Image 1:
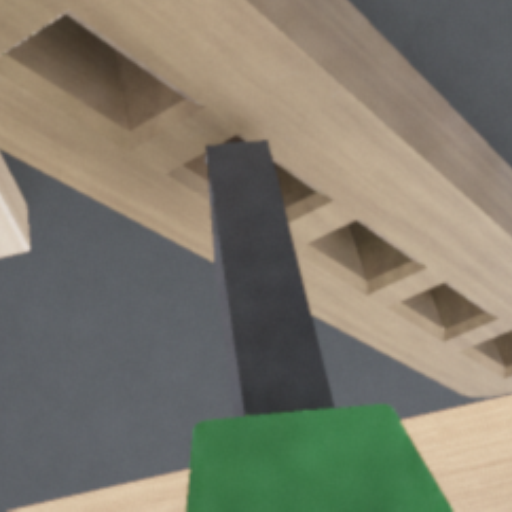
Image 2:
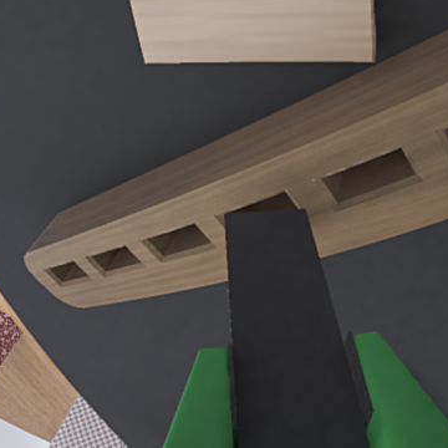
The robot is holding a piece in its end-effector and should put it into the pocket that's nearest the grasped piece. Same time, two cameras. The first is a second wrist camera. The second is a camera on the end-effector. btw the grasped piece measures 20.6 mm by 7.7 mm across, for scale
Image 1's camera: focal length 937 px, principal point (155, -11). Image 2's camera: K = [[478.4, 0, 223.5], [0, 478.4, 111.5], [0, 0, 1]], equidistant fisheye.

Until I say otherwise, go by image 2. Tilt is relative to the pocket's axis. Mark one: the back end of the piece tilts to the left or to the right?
right
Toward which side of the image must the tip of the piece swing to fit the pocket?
Right
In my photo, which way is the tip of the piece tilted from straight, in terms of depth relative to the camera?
Away from the camera
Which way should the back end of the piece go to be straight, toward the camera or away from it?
Away from the camera, by 10.8°.
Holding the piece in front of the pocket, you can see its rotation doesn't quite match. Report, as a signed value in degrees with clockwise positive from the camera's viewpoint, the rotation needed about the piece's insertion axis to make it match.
-34.1 degrees
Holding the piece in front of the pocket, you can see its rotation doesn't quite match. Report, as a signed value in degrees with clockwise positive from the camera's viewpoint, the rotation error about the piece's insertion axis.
+34.1 degrees
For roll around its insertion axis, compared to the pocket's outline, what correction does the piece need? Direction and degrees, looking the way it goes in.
Counterclockwise 34.1°
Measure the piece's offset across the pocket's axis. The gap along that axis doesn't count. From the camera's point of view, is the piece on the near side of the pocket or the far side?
The near side.
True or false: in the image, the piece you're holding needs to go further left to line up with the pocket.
True
